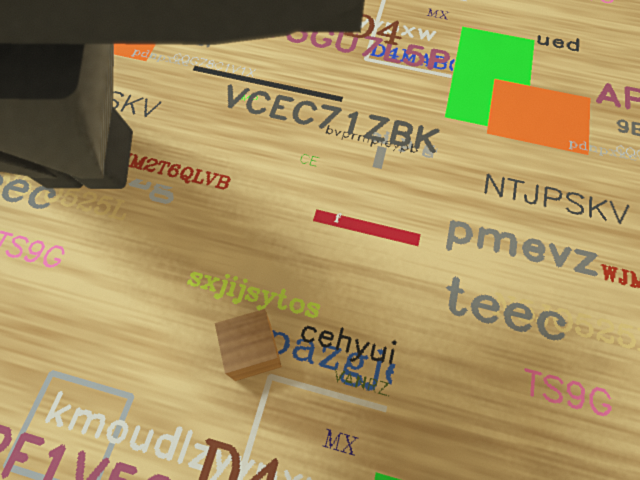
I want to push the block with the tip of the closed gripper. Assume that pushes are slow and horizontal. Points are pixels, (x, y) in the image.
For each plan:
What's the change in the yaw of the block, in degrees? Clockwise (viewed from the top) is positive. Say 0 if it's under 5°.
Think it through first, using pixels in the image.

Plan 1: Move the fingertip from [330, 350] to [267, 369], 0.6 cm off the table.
Center of mass: [249, 346]
Looking along the push, its line passes 1.4 cm left of the center of mass.
Pushing on the left turns it clockwise.
Answer: 47
